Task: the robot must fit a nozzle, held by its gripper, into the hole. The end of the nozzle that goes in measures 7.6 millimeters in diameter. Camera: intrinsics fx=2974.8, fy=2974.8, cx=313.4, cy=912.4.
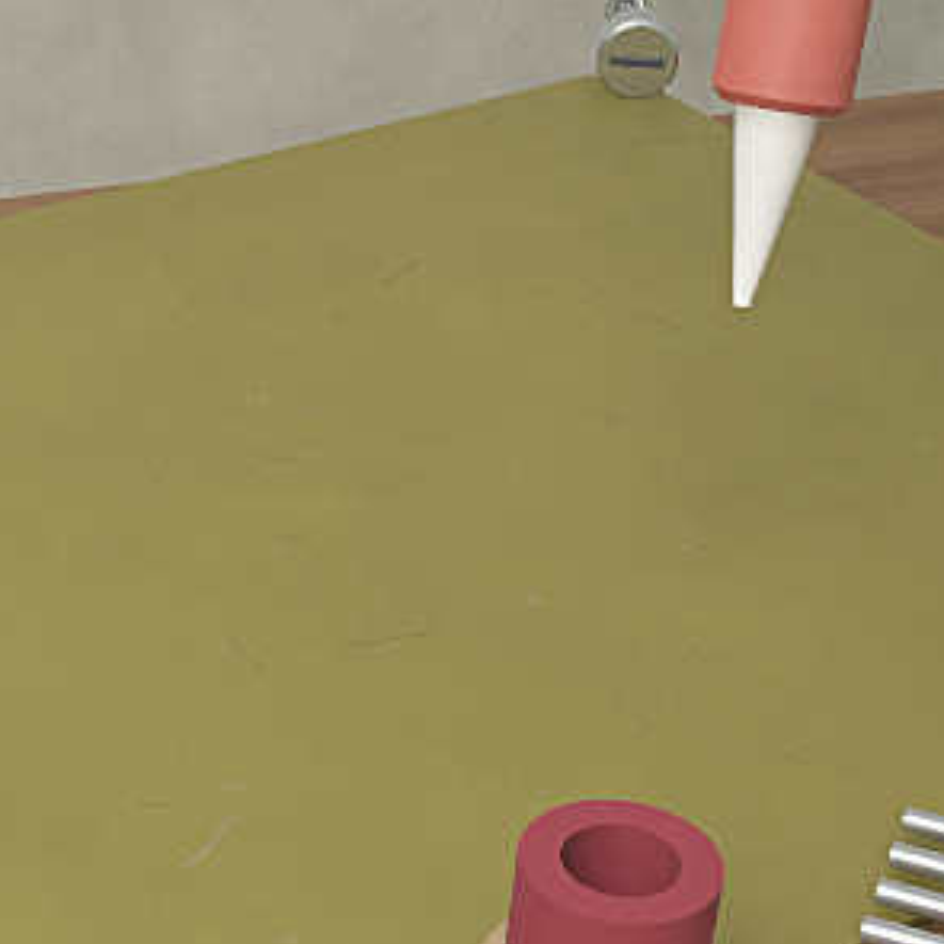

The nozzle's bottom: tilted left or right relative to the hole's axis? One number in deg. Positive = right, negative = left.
-1
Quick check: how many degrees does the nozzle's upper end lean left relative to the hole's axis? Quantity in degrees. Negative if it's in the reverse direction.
-1
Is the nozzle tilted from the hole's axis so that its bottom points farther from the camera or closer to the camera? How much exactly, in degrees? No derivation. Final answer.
Closer, 18 deg
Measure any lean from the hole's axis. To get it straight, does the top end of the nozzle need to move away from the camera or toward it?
Toward
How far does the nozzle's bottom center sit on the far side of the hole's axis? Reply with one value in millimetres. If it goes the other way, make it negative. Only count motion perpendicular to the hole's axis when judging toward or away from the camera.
1
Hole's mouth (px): [621, 860]
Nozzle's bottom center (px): [741, 305]
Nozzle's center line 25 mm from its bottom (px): [796, 12]
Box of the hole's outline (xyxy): [560, 824, 681, 897]
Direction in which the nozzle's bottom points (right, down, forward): [-0.14, 0.93, 0.34]
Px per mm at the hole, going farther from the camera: 5.8
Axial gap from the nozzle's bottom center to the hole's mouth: 61 mm
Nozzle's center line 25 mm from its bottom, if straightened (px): [787, 30]
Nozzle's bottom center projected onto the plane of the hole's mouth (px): [649, 861]
